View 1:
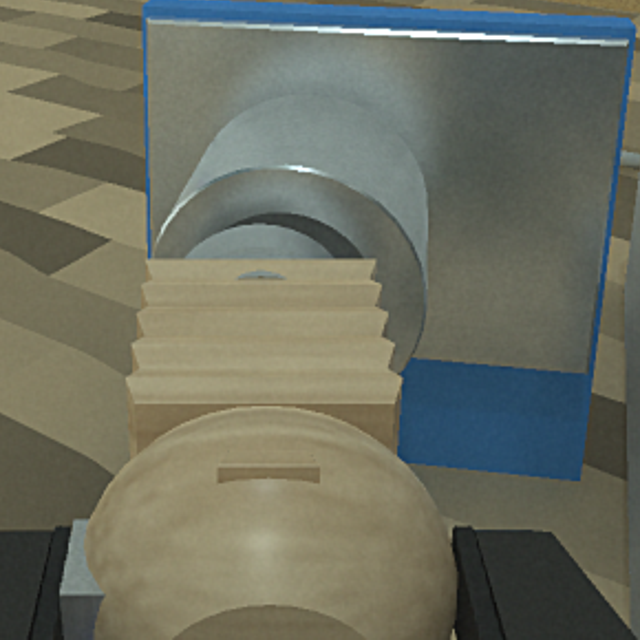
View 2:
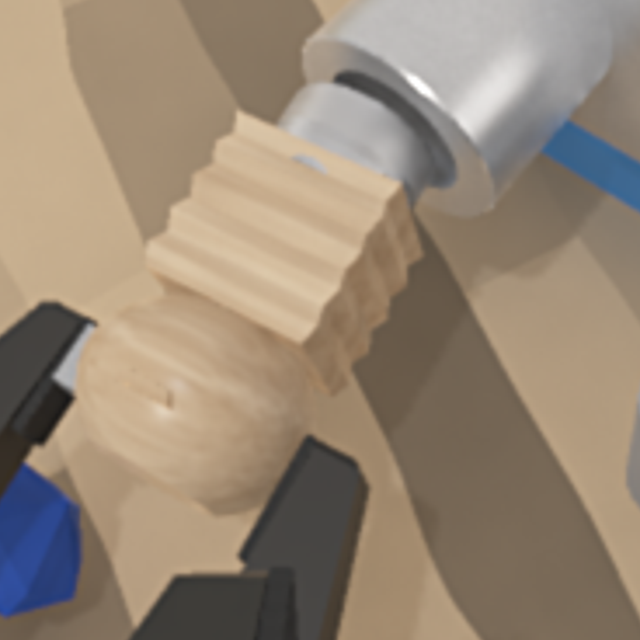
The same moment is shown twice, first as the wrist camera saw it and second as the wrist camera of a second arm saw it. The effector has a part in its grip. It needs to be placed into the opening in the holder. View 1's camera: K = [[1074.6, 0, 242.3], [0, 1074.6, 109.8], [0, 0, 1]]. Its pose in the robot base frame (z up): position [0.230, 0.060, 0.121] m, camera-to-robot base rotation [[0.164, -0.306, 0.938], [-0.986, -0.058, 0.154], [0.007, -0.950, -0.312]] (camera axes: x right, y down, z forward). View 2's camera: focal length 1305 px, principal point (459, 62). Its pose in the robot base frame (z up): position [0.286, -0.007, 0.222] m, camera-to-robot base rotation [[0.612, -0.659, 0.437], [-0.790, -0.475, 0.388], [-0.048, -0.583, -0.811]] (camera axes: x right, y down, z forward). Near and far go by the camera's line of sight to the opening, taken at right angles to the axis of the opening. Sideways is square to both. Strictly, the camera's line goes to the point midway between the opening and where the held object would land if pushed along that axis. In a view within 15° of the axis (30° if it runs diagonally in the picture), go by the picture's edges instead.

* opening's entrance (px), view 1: (284, 297)
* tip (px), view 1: (258, 300)
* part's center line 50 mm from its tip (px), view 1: (266, 599)
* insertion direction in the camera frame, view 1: [0.16, -0.31, 0.94]
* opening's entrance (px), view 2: (394, 130)
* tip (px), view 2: (368, 129)
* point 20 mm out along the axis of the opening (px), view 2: (309, 222)
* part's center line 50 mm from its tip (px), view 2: (191, 413)
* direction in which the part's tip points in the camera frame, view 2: [0.47, -0.78, 0.42]
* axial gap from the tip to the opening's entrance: 2.3 mm
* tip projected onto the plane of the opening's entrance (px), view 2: (378, 118)
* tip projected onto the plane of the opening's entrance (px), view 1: (261, 292)
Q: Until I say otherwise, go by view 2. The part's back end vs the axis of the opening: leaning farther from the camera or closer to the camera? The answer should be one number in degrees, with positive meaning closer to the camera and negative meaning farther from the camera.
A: -0.3
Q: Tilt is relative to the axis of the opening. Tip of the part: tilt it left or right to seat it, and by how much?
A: Right by 10.7°
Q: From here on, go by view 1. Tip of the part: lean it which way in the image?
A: Right
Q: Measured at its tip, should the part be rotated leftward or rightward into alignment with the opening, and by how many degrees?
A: Rightward, 10.4°
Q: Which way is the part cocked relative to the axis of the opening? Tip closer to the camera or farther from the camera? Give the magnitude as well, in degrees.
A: closer, 2.6°
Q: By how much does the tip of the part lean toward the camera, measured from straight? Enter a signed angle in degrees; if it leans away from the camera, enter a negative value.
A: 2.6°
